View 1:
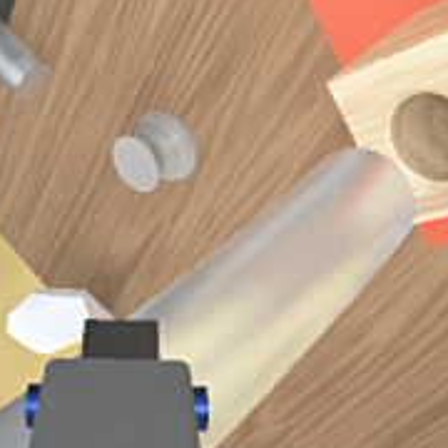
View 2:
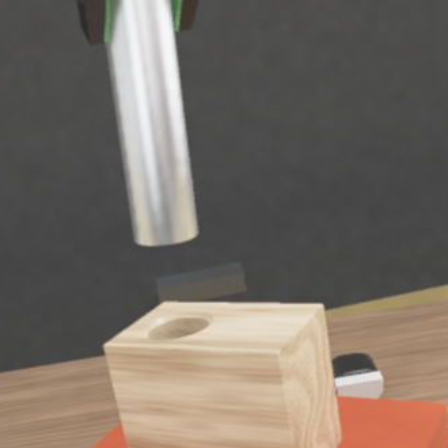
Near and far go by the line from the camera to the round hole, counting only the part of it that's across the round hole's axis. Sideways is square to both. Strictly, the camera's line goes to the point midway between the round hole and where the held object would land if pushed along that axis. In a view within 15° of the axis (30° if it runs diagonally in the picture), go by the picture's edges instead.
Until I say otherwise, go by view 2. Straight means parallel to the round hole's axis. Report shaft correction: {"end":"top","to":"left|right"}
{"end":"top","to":"left"}
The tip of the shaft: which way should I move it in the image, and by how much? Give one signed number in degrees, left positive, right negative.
-4°
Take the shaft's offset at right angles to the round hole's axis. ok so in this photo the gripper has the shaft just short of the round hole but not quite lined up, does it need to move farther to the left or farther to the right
farther to the left
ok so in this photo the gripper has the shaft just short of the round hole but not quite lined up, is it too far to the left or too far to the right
too far to the right
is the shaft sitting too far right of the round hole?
yes
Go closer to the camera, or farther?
Closer.
